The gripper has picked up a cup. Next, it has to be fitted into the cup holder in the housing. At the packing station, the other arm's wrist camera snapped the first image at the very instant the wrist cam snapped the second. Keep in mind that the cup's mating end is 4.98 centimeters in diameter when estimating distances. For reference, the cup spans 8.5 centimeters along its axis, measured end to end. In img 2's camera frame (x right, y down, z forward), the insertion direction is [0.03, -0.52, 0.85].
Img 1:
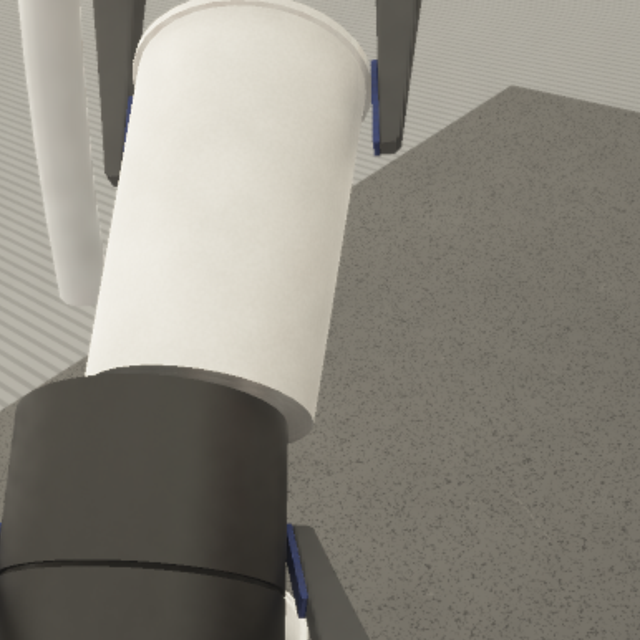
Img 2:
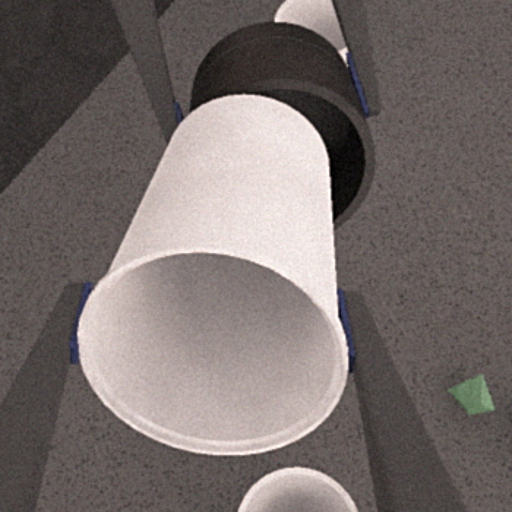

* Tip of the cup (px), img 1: (197, 410)
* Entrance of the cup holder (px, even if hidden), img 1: (151, 426)
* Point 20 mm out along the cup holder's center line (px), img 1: (157, 342)
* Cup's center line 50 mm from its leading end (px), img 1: (230, 210)
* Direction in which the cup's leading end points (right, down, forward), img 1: [-0.17, 0.94, -0.31]
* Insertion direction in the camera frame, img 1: [-0.06, 0.94, -0.34]
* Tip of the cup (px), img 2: (246, 170)
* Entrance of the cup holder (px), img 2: (279, 168)
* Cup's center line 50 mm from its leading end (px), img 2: (228, 264)
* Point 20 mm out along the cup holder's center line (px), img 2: (282, 201)
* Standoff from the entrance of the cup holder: 0.29 cm
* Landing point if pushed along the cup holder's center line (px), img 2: (246, 165)
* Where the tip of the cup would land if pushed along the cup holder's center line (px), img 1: (196, 423)
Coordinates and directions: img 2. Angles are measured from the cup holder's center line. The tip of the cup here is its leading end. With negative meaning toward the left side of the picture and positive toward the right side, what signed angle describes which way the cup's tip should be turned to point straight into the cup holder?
-6.3°
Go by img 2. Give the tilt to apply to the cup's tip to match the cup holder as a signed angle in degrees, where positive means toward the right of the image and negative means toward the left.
-6.3°
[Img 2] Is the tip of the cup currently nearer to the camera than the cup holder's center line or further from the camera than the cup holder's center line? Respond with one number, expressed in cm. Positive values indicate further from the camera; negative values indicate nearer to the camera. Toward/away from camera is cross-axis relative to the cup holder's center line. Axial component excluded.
-0.18
